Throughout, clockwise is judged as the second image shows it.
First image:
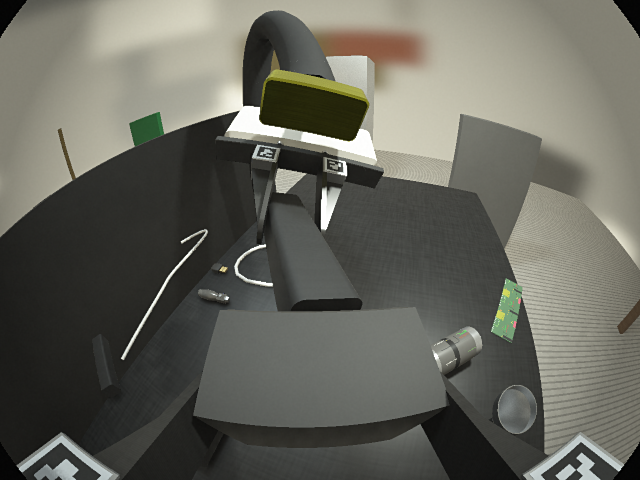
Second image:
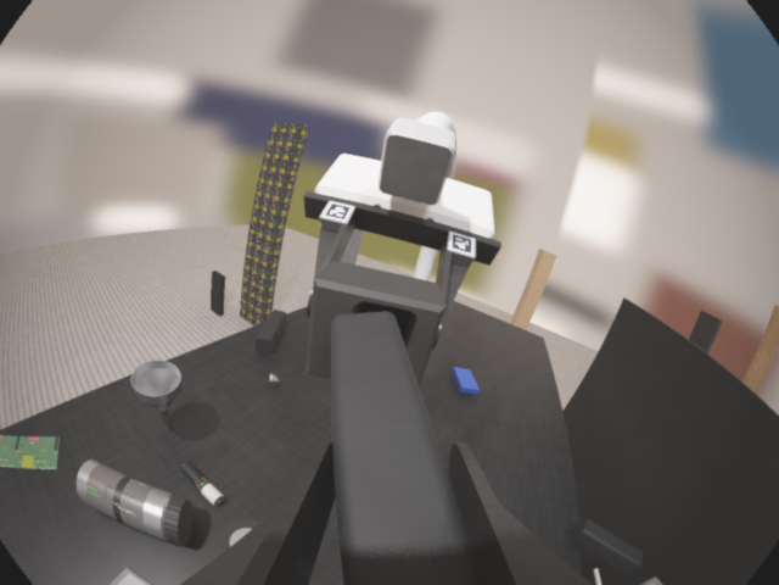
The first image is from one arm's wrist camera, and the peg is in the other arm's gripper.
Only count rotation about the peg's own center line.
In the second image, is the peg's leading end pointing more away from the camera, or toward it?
Away
